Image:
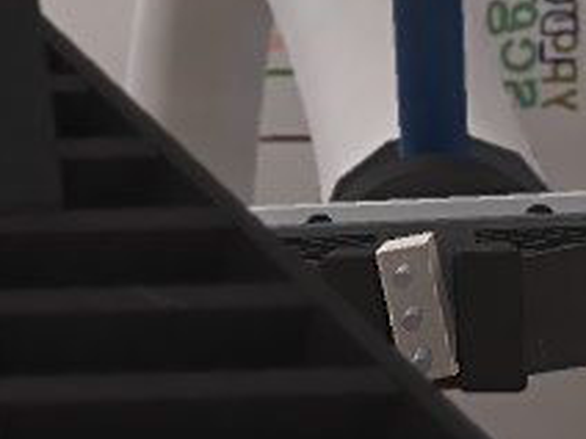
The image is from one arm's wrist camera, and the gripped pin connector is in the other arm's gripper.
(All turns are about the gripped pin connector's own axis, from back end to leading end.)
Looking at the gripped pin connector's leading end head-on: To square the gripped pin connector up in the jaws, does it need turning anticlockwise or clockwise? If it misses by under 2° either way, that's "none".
Clockwise
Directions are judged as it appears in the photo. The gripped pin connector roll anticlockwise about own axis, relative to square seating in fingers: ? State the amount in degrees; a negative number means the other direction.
9.6
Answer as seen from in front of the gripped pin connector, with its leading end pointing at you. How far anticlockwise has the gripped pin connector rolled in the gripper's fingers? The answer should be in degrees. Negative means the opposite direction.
9.6
